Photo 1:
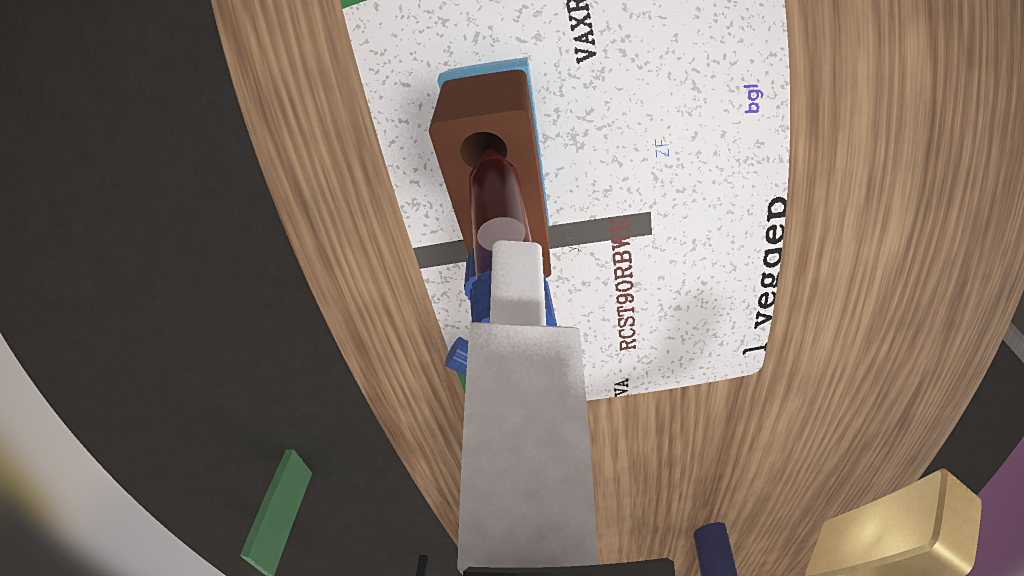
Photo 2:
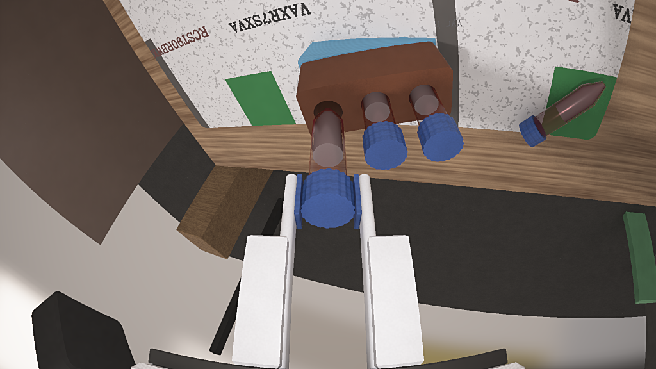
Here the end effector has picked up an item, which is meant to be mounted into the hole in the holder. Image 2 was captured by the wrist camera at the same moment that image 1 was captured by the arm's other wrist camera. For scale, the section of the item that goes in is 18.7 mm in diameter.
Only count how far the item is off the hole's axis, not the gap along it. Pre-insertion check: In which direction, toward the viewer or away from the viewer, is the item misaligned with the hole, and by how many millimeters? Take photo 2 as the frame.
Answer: Toward the viewer, 2.6 mm
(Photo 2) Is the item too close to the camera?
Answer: Yes.
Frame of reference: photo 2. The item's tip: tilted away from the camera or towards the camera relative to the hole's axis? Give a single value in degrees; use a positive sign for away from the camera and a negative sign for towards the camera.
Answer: 6.6
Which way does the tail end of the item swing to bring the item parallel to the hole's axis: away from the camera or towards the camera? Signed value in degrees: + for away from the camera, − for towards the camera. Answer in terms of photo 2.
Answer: 6.6
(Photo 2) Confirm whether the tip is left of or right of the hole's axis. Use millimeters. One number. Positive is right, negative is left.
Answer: 0.0
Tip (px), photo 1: x=490, y=153
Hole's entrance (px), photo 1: x=483, y=151
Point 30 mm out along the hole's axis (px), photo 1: x=479, y=198
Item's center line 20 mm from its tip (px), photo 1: x=494, y=184
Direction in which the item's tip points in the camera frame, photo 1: [-0.11, -0.78, 0.61]
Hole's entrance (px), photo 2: x=328, y=112
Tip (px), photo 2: x=328, y=110
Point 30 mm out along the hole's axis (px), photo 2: x=328, y=143
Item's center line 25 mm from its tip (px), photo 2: x=328, y=132
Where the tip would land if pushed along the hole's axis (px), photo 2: x=328, y=109
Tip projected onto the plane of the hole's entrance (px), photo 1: x=490, y=151
